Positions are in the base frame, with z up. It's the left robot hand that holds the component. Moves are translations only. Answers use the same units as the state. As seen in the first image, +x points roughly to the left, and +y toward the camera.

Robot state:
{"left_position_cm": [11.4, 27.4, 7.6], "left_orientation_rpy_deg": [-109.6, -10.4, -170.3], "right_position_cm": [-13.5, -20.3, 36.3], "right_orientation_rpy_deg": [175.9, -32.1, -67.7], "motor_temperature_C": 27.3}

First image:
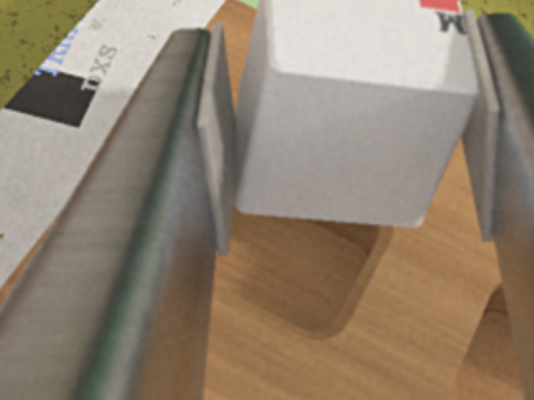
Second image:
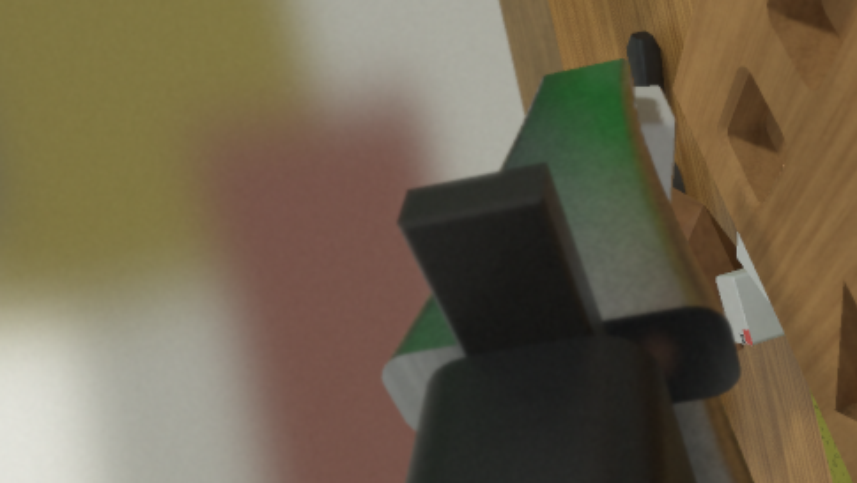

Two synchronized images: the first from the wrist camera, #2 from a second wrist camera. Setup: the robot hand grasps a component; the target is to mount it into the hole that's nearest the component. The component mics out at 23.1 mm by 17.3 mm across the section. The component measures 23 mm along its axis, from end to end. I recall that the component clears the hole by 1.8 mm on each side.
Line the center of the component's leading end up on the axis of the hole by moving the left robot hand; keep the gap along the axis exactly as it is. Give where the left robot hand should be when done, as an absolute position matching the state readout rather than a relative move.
[11.9, 27.3, 7.6]
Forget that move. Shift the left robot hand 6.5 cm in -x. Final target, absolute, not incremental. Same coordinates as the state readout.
[4.9, 27.4, 7.6]
